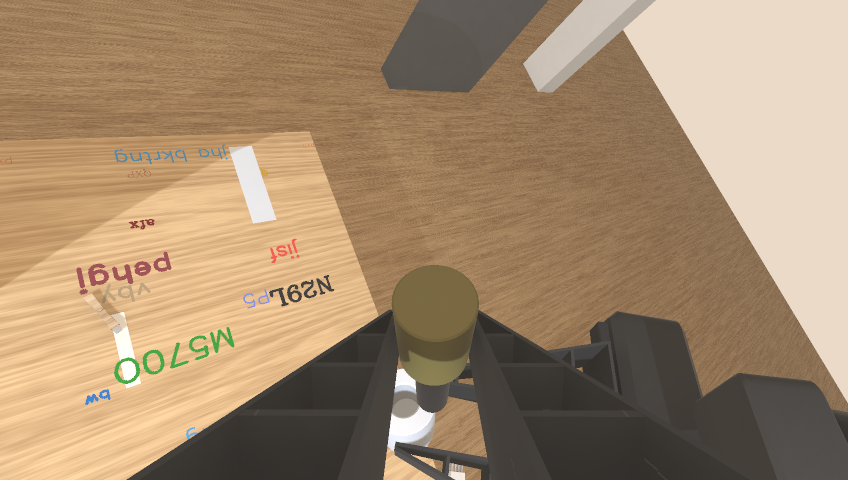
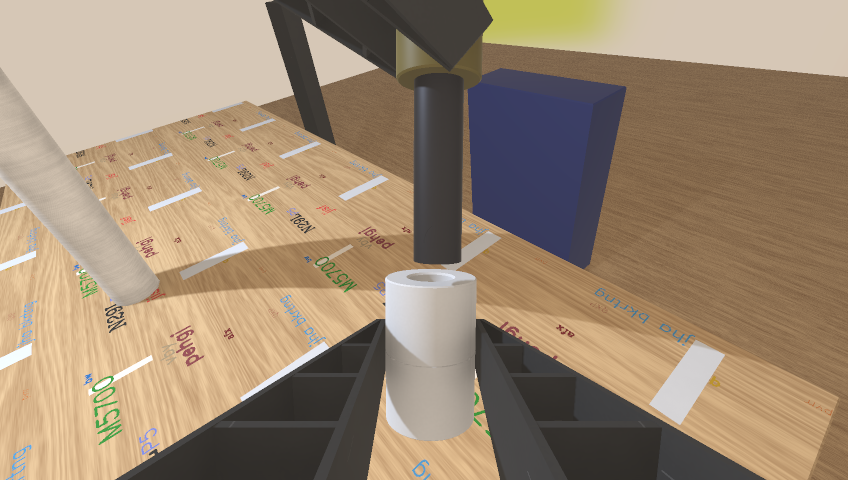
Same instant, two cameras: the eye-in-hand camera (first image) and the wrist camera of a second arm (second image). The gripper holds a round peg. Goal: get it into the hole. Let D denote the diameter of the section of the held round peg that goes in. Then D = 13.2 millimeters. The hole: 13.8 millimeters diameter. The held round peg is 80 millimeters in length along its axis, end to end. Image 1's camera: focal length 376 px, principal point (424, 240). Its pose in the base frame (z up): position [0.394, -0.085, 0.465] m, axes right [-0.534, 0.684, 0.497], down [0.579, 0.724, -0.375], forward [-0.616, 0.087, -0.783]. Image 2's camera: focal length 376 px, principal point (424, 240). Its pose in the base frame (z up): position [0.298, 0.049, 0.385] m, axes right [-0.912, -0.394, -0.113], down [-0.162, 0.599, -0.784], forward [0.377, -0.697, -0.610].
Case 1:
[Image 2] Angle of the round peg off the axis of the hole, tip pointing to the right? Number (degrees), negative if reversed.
0.0
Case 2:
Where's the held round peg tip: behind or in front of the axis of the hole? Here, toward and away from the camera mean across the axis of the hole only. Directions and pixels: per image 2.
In front
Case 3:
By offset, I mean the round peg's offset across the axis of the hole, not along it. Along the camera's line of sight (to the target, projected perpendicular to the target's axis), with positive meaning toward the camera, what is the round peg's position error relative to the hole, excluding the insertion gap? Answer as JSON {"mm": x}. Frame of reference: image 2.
{"mm": 12}
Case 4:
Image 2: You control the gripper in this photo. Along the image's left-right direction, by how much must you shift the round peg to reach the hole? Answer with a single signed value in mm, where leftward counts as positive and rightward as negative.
+2 mm
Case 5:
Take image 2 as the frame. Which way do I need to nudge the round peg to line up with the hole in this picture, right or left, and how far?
Left, 2 mm
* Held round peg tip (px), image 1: (432, 396)
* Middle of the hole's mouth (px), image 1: (403, 399)
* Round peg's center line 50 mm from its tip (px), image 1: (433, 348)
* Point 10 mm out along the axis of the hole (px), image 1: (402, 392)
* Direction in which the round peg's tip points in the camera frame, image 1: [0.01, 0.63, 0.78]
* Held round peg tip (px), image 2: (437, 260)
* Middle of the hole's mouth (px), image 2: (430, 276)
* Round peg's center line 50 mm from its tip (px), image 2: (438, 72)
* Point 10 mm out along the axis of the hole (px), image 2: (431, 244)
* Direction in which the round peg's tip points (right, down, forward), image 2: [-0.01, 1.00, 0.10]
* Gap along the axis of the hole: 7 mm
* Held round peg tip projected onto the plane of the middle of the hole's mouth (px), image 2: (437, 285)
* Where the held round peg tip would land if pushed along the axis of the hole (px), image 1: (432, 401)
